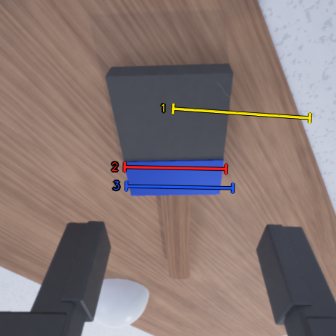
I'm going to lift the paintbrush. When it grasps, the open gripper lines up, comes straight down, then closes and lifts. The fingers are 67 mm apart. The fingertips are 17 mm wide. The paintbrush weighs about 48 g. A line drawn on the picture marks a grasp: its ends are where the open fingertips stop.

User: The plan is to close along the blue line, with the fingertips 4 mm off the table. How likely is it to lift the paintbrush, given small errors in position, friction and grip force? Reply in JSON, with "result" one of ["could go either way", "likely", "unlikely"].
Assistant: {"result": "likely"}
